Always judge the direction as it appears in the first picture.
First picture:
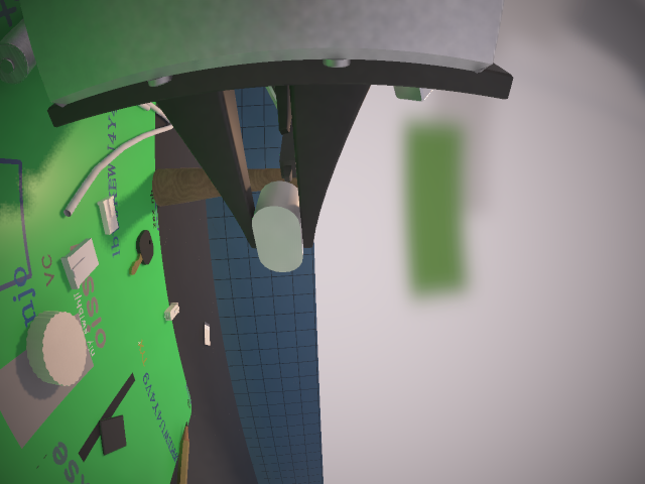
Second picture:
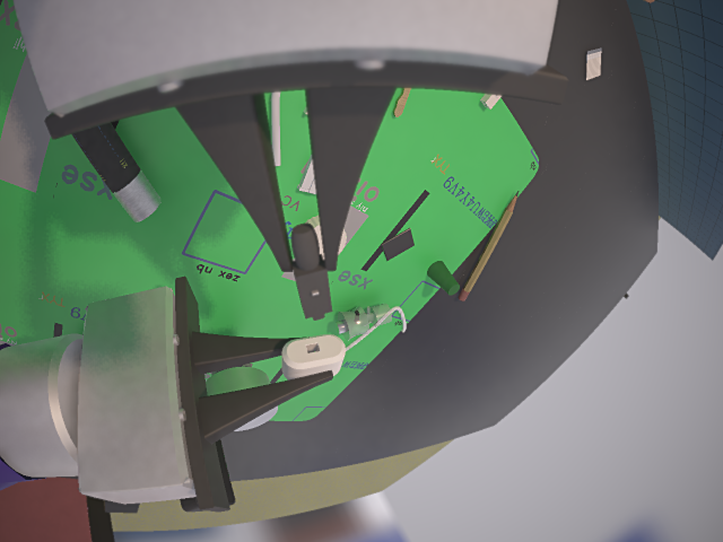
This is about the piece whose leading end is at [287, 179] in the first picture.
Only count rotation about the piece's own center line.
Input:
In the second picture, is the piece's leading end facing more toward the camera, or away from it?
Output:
away
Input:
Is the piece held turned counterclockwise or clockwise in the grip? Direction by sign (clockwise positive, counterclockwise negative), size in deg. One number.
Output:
18
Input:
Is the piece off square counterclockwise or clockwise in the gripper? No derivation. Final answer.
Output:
clockwise
